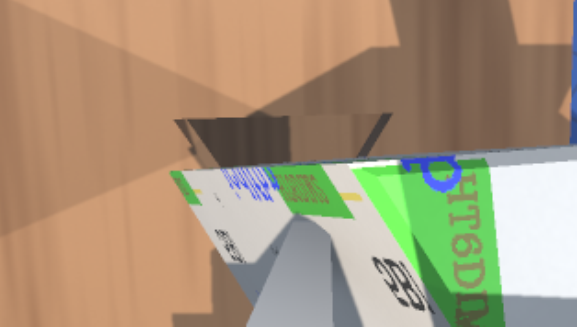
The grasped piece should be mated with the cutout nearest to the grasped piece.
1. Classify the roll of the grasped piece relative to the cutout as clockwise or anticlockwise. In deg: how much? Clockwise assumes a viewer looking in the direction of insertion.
clockwise, 2°

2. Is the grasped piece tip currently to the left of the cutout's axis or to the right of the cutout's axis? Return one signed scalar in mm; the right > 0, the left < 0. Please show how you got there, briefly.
Tip at x=282, y=230, cutout at x=285, y=173
Gap along the axis ≈ 18.2 mm
Pushed straight in, it lands at x=285, y=172
Its miss has a component of 0.1 px to the left
Scale that way ≈ 6.0 px/mm
Offset = 0.1 / 6.0 = 0.0 mm
So: 0.0

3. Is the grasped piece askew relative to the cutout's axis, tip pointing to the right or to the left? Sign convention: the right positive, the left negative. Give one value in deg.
-15

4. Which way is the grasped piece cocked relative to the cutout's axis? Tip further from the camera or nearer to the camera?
further
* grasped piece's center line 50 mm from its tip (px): x=396, y=246
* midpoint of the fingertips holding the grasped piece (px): x=460, y=247
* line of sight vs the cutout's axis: 28°
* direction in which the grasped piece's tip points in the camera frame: [-0.28, 0.22, 0.93]
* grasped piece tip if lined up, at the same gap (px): x=282, y=231
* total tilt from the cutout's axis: 33°
